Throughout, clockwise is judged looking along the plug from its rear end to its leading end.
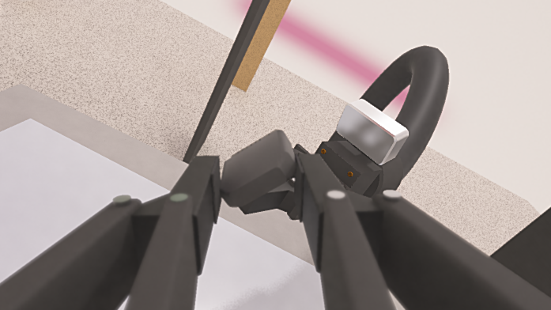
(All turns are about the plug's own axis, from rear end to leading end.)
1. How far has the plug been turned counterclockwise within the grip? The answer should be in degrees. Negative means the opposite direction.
31
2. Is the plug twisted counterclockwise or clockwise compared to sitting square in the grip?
counterclockwise
